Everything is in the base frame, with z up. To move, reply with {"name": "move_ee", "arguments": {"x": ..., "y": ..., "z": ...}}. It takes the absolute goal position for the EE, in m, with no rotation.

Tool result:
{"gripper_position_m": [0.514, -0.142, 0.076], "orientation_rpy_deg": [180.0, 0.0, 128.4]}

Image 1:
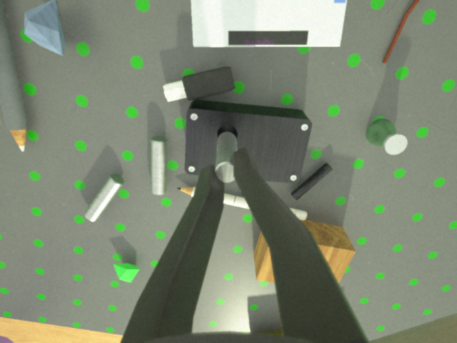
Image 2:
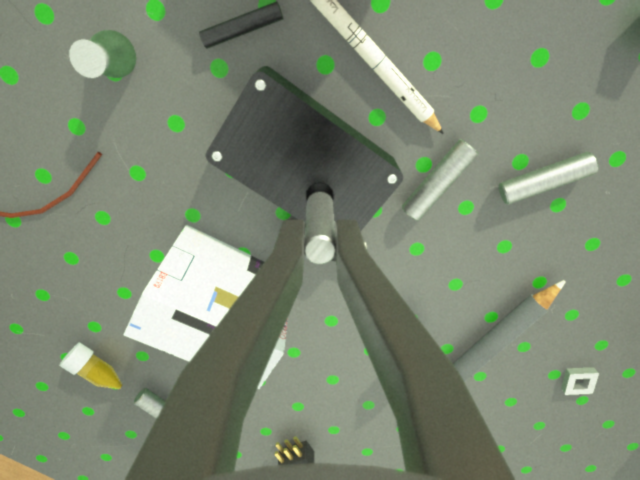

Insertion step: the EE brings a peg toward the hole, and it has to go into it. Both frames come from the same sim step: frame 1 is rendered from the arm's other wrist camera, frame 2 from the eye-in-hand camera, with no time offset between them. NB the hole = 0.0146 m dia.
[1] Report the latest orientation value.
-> [180.0, 0.0, 128.4]
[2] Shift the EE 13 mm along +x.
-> {"name": "move_ee", "arguments": {"x": 0.527, "y": -0.142, "z": 0.076}}
